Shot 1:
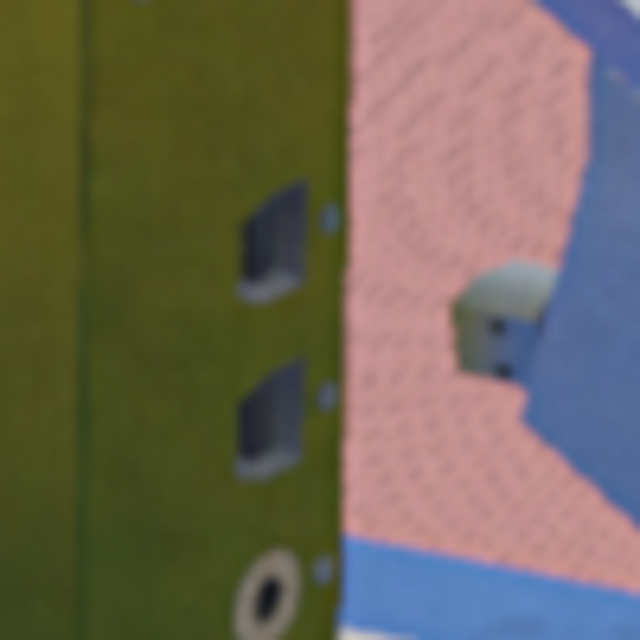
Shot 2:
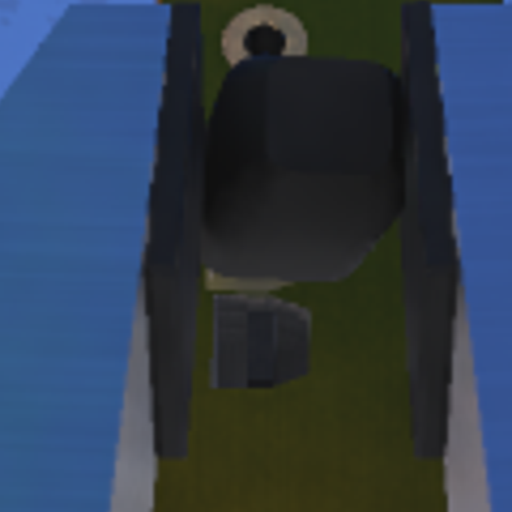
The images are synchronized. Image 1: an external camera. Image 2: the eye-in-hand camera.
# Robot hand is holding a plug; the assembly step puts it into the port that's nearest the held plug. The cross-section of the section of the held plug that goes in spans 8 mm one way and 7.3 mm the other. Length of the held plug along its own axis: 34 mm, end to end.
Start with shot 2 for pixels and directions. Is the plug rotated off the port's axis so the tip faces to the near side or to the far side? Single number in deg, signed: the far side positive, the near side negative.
+11
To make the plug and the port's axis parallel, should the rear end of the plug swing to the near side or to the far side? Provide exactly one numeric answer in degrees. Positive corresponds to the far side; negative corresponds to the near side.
+11
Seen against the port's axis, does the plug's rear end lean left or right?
right
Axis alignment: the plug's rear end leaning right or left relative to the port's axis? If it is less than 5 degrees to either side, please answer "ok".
right
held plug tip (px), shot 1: (484, 323)
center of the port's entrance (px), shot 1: (273, 245)
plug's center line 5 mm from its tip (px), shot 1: (530, 333)
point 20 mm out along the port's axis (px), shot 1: (480, 319)
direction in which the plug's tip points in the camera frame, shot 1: [-0.64, -0.05, 0.77]
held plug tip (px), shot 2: (256, 242)
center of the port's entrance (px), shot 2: (260, 341)
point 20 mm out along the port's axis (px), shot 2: (256, 247)
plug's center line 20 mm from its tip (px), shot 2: (295, 174)
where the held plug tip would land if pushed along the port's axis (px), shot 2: (260, 338)
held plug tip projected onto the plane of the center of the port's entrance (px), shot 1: (272, 248)
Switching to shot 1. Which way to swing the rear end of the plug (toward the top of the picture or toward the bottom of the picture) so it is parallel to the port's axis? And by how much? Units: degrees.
5 degrees down
